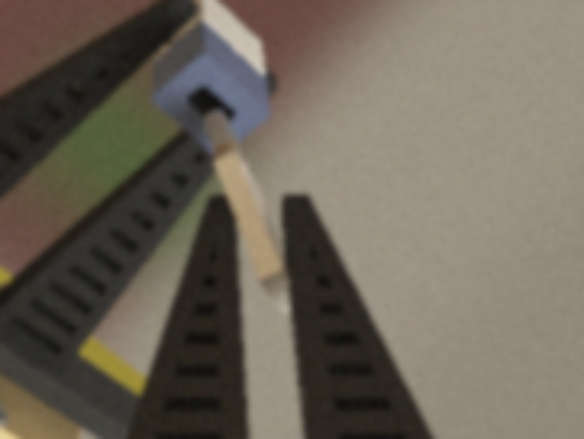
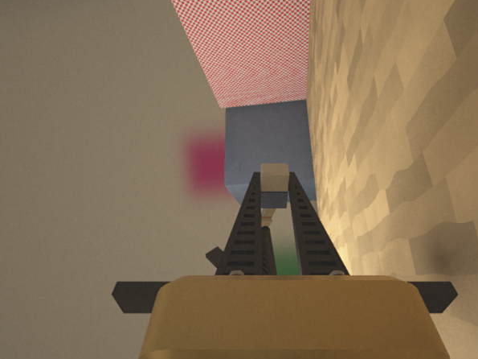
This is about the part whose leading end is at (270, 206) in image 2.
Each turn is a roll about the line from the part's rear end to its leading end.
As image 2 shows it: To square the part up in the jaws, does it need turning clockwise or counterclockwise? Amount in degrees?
Counterclockwise, 23.7°
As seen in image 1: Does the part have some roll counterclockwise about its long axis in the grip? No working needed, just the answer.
Yes
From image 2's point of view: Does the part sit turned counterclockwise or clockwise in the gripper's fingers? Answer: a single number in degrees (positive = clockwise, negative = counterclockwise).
+23.7
